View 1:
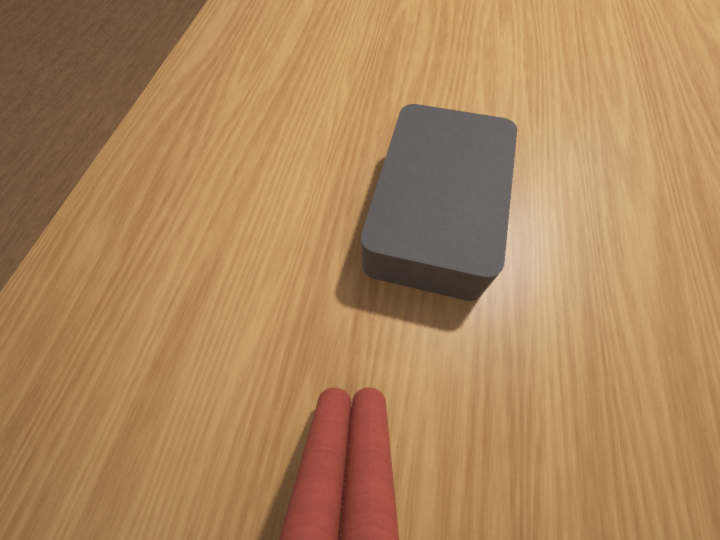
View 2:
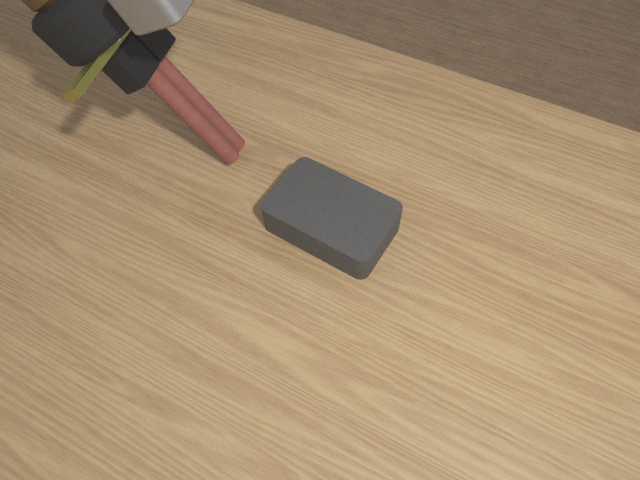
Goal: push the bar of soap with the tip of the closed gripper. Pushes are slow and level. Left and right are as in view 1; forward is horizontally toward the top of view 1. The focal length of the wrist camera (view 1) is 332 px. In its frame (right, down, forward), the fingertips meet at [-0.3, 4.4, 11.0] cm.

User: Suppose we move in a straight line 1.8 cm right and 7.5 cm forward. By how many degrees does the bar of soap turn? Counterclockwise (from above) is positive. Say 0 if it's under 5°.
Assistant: -13

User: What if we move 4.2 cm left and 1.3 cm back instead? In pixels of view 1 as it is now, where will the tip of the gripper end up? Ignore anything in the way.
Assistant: [221, 445]
